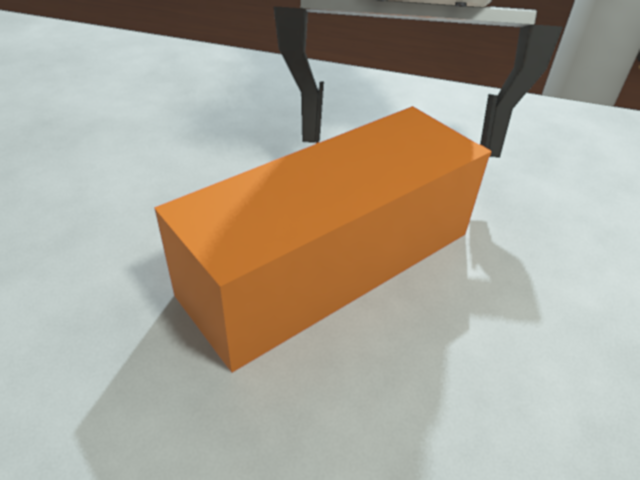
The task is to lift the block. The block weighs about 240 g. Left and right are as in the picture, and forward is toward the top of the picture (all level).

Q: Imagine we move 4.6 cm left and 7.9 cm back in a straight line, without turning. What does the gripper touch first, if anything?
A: The block
